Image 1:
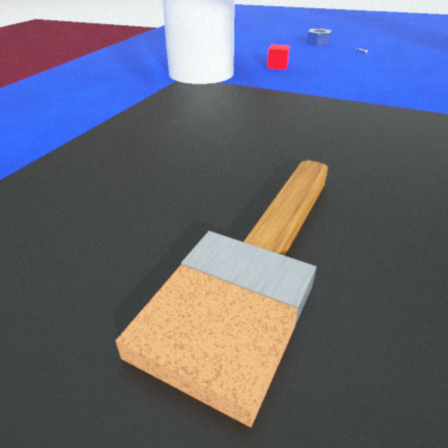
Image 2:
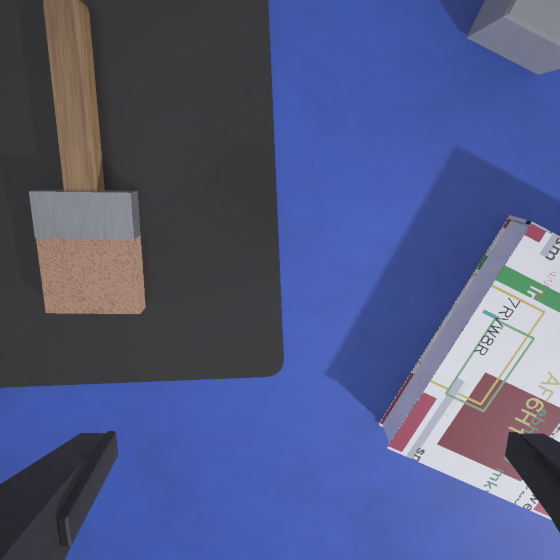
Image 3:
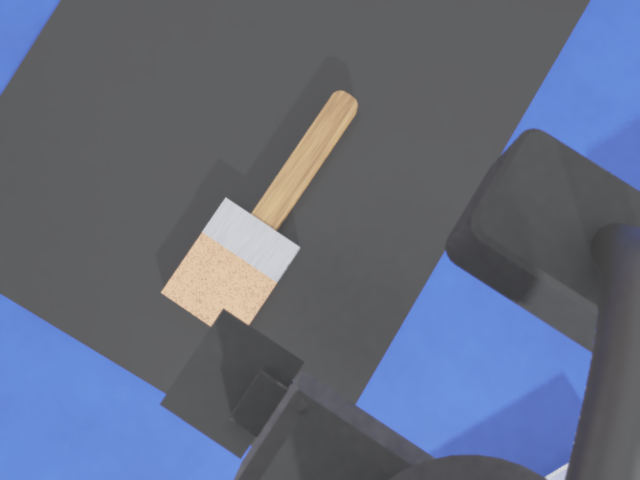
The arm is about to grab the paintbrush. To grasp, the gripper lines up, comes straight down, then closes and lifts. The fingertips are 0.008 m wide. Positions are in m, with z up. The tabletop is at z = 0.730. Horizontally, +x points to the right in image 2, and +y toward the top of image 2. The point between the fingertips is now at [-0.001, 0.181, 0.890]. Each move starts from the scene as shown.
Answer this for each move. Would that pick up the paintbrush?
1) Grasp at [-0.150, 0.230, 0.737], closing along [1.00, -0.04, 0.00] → No.
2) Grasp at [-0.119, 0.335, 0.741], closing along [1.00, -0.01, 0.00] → No.
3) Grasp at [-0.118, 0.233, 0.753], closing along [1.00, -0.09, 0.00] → No.
